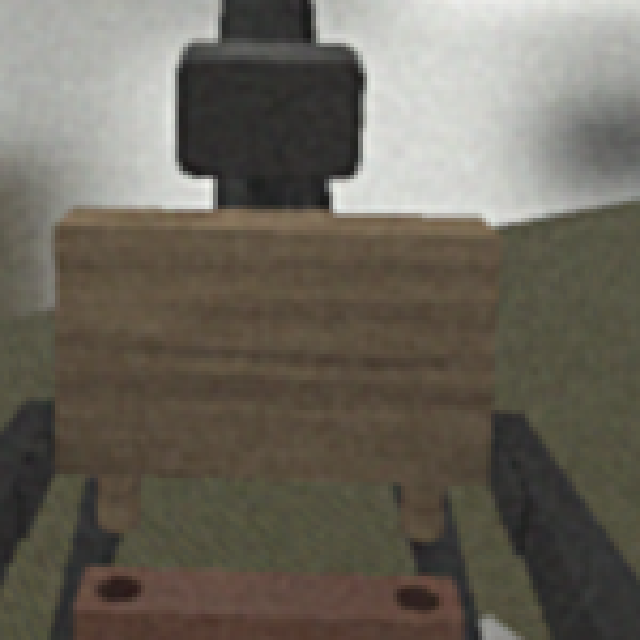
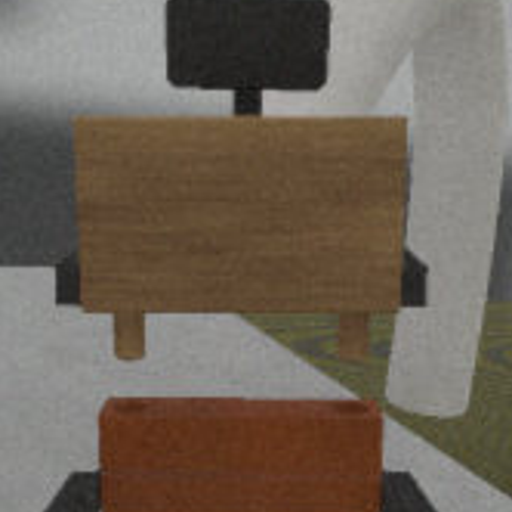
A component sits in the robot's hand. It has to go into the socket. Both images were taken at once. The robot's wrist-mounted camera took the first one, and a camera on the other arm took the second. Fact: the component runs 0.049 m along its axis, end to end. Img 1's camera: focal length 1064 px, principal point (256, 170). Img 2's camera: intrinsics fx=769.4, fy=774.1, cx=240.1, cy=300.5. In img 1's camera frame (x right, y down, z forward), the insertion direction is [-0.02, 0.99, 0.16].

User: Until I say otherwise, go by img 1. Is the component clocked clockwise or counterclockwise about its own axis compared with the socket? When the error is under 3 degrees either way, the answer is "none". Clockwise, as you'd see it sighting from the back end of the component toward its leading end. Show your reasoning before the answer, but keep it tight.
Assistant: Across its leading end, its midline runs from (99, 523) to (441, 533)
Matched to the socket, that would run from (99, 523) to (441, 533)
So it's rolled about 0°
Final answer: none
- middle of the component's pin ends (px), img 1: (269, 528)
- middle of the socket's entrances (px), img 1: (268, 593)
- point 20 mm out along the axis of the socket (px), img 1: (271, 472)
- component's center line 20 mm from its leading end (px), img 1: (272, 405)
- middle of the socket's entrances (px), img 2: (240, 407)
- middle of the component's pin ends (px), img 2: (240, 357)
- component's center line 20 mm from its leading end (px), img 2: (240, 262)
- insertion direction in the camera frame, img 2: [0.00, 0.98, 0.20]
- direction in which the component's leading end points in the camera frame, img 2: [0.00, 0.98, 0.20]
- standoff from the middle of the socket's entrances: 10.8 mm
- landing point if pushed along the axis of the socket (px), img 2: (240, 407)
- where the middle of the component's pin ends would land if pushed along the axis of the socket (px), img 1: (268, 593)
